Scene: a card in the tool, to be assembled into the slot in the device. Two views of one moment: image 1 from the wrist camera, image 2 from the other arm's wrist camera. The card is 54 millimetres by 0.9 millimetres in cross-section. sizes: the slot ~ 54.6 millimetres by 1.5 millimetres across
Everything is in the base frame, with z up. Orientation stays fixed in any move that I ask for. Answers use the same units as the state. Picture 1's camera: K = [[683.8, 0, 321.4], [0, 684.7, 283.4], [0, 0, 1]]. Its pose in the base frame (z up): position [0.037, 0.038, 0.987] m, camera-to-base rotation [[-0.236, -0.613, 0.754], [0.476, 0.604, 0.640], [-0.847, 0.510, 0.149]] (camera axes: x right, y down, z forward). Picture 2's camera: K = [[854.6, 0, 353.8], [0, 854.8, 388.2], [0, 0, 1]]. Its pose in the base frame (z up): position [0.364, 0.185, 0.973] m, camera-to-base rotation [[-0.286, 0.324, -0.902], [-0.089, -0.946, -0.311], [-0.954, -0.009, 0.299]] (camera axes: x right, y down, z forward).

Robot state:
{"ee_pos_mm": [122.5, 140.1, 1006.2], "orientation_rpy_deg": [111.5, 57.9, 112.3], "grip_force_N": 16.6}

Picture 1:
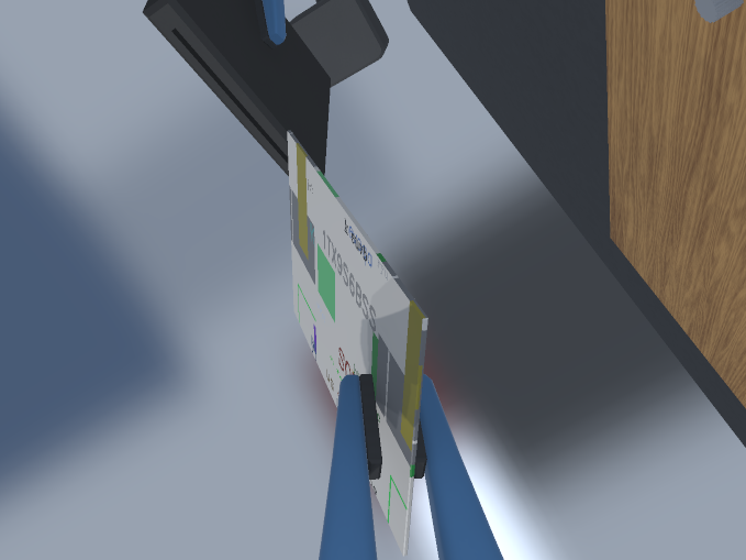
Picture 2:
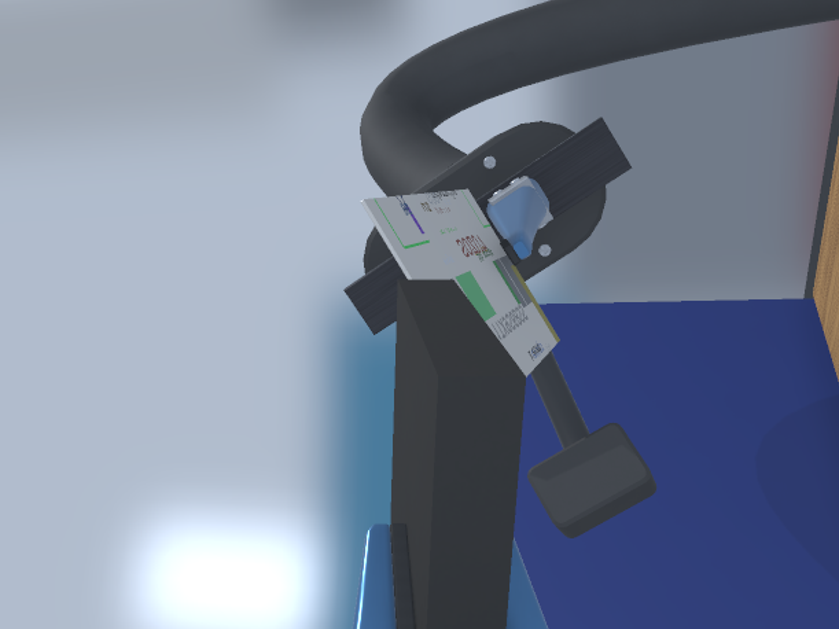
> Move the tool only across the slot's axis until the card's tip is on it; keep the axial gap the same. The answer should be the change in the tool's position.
[2.3, -22.1, 6.9]
